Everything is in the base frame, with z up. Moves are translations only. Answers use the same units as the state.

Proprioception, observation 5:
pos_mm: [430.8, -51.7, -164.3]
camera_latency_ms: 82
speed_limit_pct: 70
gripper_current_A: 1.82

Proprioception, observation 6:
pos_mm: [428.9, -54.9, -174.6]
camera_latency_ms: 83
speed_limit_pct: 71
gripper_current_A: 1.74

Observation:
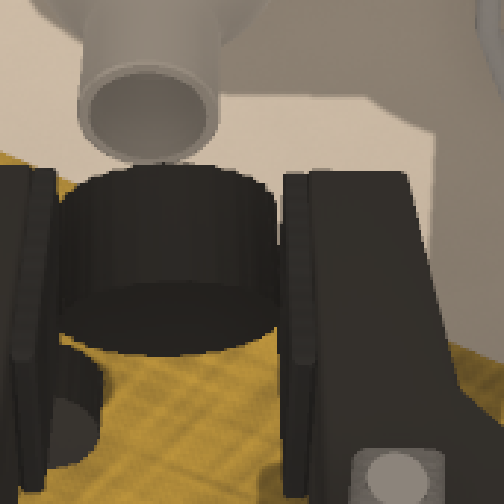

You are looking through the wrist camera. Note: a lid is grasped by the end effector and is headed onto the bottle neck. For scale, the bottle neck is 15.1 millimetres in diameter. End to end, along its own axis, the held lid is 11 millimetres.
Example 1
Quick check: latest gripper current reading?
1.74 A
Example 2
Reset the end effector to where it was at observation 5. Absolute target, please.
[430.8, -51.7, -164.3]
